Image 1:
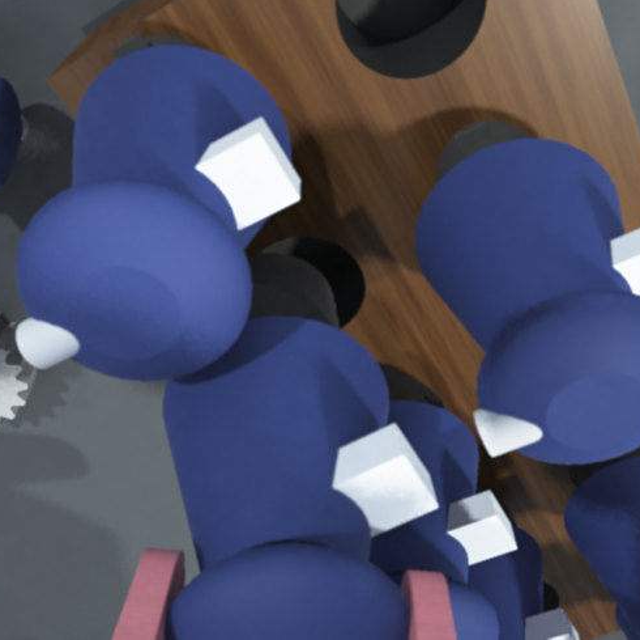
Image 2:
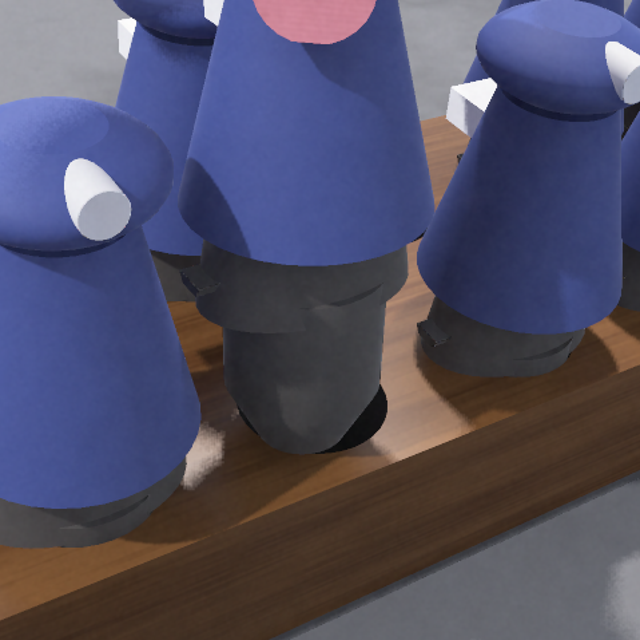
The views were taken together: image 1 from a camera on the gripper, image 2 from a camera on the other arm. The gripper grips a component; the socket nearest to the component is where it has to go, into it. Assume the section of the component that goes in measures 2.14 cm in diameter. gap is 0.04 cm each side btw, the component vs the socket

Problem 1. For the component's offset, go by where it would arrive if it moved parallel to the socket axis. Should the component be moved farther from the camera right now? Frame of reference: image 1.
Yes
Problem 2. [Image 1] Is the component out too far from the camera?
No
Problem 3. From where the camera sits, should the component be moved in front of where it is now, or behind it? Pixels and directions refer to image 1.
behind
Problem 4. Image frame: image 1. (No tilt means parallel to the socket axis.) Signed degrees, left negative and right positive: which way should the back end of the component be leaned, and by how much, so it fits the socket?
-4.1°
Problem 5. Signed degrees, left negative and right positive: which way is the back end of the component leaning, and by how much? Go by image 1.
+4.1°
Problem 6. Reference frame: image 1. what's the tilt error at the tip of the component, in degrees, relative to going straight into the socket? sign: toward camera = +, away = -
-3.0°
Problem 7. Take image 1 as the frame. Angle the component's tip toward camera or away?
toward
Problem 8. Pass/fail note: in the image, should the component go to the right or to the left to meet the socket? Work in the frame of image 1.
To the right
